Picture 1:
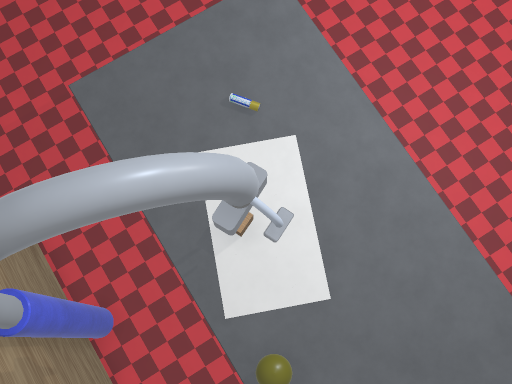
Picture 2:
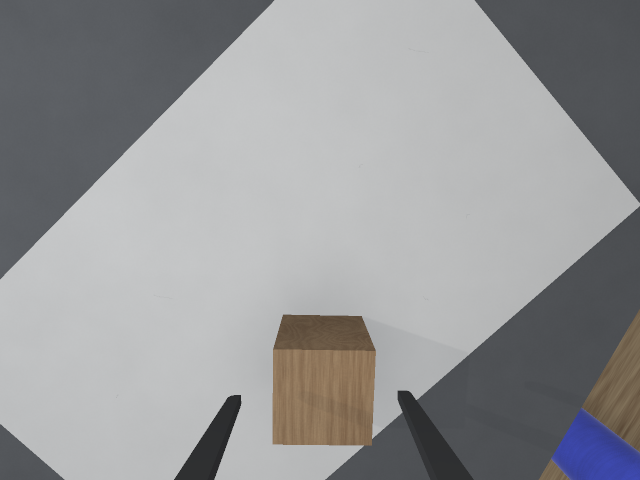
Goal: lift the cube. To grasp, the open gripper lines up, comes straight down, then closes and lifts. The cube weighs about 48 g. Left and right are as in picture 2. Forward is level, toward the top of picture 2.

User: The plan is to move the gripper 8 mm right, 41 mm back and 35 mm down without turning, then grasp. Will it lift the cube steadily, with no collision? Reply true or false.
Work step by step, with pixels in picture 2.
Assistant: Open fingertips: (275, 435) and (393, 432)
Their height above the table: 25 mm
Way in: clear.
Between the pads: nothing. They close 5 mm to the side of it.
Answer: false

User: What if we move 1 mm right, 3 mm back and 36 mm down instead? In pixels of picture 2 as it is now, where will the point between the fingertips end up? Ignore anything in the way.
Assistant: (319, 357)

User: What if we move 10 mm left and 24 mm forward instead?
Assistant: (293, 335)

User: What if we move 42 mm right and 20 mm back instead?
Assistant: (431, 445)

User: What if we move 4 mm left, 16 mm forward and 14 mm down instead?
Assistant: (308, 340)
